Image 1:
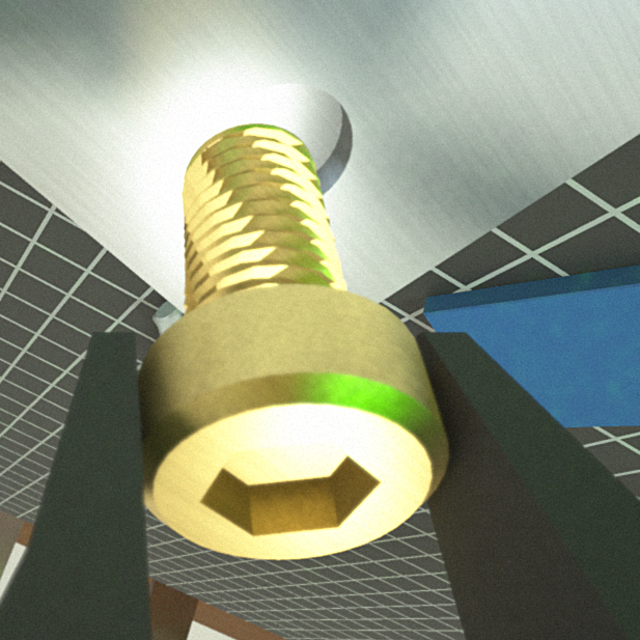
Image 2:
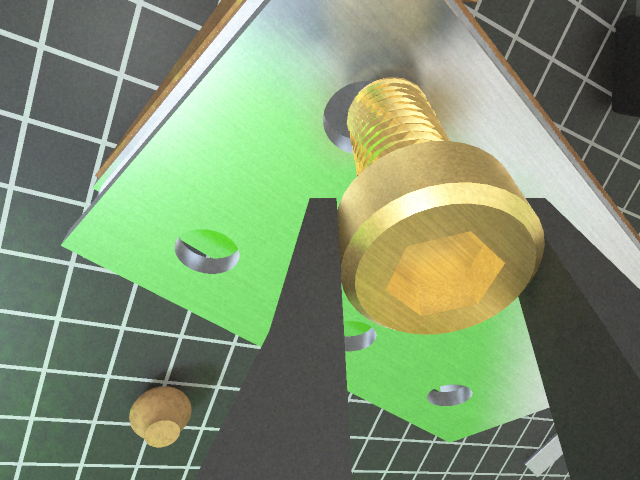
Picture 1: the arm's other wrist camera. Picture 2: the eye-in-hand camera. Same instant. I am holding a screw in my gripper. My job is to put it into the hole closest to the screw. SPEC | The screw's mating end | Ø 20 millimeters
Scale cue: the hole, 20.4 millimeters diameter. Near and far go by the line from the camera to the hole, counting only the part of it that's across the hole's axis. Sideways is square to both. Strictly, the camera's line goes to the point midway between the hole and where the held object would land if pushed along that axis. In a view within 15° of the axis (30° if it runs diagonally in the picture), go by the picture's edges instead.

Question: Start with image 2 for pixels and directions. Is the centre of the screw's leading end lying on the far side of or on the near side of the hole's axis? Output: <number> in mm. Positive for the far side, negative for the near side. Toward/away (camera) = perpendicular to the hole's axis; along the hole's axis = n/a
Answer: -1.6

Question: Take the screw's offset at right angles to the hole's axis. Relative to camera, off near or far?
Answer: Near

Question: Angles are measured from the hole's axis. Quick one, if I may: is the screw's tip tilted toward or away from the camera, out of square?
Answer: Away

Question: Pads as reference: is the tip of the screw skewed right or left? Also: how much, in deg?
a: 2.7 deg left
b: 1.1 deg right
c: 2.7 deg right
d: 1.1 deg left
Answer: a

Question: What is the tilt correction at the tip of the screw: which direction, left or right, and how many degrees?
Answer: Right, 3.6°

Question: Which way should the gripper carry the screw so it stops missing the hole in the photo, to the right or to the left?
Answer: It should carry it to the left.

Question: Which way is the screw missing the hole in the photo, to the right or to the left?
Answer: It's missing it to the right.
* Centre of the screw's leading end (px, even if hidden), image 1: (247, 180)
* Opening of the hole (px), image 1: (282, 152)
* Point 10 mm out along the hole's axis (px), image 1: (294, 186)
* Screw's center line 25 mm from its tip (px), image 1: (262, 293)
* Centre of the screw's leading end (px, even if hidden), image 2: (387, 116)
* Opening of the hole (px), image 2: (363, 119)
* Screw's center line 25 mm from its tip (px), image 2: (406, 171)
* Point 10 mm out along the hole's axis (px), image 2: (366, 142)
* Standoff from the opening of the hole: 3.2 mm
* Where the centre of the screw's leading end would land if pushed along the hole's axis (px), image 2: (386, 109)
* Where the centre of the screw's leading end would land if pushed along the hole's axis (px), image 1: (244, 170)

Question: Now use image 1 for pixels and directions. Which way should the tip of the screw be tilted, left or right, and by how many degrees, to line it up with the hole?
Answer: Left, 4.3 degrees

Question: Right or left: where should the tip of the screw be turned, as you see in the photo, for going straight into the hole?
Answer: left

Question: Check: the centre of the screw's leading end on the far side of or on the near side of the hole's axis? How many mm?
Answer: 0.5 mm to the far side

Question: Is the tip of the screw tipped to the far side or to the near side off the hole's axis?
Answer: Near side
